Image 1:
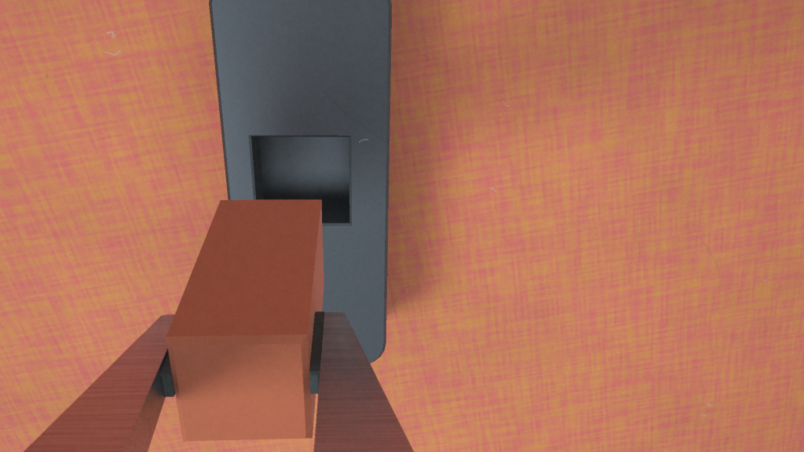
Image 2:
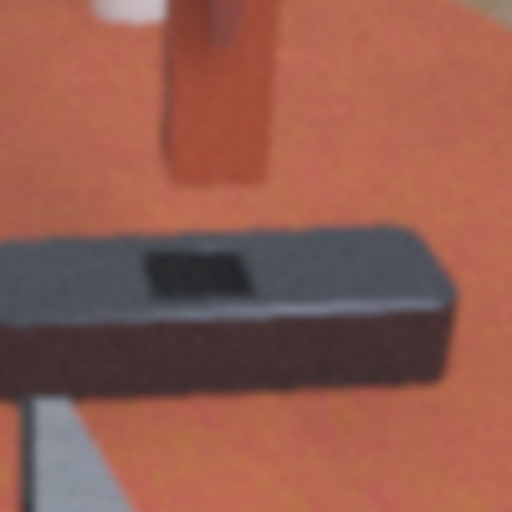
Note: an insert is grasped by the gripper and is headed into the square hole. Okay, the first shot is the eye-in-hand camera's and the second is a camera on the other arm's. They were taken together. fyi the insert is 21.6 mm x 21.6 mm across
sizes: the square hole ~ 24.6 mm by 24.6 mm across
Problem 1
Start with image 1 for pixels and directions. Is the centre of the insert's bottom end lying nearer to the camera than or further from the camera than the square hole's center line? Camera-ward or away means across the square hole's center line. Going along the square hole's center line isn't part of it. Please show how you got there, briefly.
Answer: Image 1: tip at [274, 241], square hole at [302, 182]
Image 2: tip at [211, 167], square hole at [197, 271]
Let g be the gap along the axis, d the offset away from image 1's camera, and s the offset to the right in image 1
s ≈ -3.7 mm
In image 1 it looks 14.1 mm out along the axis: 0.41 g + 0.91 d + 0.02 s = 14.1
In image 2 it looks 23.9 mm out along the axis: 0.88 g - 0.03 d + 0.48 s = 23.9
Solving: g = 29.3 mm, d = 2.4 mm
So: Further
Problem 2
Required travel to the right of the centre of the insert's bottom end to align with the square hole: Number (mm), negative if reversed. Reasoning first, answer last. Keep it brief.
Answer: Tip at [274, 241], square hole at [302, 182]
Gap along the axis ≈ 29.3 mm
Pushed straight in, it lands at [286, 188]
Its miss has a component of 14.5 px to the left
Scale that way ≈ 3.88 px/mm
Offset = 14.5 / 3.88 = 3.7 mm
So: +3.7
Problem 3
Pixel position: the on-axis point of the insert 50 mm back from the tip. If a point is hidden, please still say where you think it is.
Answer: [242, 390]
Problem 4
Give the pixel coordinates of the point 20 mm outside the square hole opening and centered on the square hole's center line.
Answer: [296, 216]
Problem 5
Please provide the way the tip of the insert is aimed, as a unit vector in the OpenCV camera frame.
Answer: [-0.06, -0.46, 0.88]
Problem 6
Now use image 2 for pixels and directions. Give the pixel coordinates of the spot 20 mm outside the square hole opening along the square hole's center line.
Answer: [200, 197]
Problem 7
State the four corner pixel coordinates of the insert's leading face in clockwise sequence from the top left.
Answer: [163, 152], [246, 149], [262, 184], [174, 186]
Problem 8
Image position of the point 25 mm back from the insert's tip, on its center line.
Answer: [216, 62]
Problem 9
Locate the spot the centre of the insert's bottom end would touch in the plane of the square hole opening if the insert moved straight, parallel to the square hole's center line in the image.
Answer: [207, 279]
